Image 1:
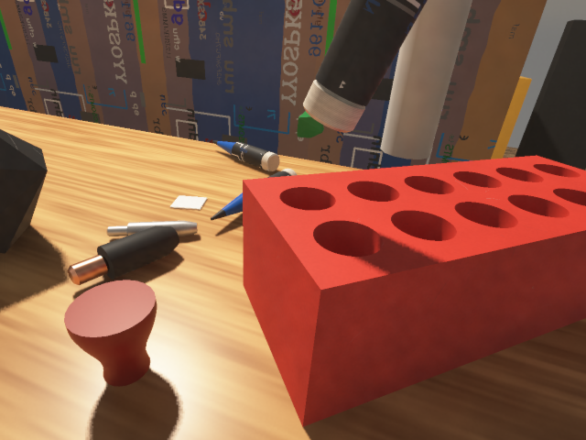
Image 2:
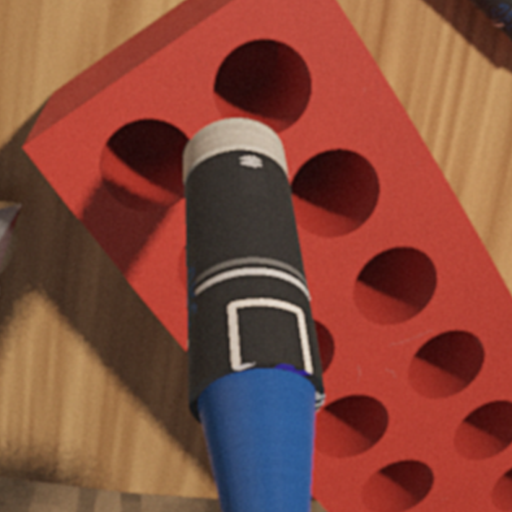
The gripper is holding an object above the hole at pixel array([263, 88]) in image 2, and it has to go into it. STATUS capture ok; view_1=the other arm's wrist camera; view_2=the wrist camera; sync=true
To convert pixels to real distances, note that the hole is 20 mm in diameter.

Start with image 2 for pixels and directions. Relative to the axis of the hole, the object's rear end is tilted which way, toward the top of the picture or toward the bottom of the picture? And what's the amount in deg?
21.6° down
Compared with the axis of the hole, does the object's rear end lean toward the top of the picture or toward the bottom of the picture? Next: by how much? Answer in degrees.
21.6° down
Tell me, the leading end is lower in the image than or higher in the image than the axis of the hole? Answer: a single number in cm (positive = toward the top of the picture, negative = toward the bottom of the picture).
-0.48
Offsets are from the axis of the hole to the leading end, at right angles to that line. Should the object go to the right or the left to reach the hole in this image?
The right
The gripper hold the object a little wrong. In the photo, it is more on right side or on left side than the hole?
Left side
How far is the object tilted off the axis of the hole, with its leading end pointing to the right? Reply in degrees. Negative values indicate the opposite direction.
1.6
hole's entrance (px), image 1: [307, 197]
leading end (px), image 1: [327, 119]
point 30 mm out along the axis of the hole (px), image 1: [315, 110]
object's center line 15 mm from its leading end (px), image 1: [353, 67]
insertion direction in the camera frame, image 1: [-0.07, 0.88, 0.47]
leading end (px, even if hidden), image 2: [233, 155]
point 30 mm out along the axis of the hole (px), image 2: [290, 127]
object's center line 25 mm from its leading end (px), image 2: [244, 269]
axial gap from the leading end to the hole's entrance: 2.94 cm
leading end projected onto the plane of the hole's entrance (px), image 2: [217, 111]
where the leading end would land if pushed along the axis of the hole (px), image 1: [316, 210]
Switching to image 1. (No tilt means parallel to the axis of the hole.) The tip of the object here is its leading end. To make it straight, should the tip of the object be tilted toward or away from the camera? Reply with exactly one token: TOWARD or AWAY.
TOWARD
